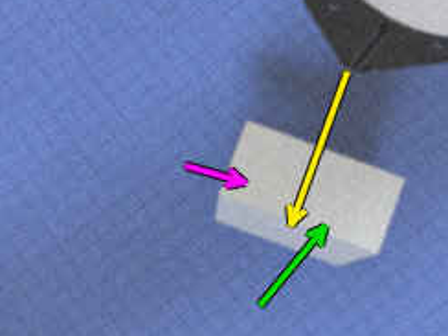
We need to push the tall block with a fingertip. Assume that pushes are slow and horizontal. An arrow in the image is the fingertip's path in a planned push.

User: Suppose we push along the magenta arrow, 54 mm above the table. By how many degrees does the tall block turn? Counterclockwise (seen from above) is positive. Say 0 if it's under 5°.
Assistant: 0

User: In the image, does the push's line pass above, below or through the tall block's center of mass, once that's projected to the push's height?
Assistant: Through it

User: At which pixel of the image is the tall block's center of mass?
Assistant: [298, 201]

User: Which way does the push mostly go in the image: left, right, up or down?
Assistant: right

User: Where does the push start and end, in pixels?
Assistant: From [186, 166] to [243, 182]
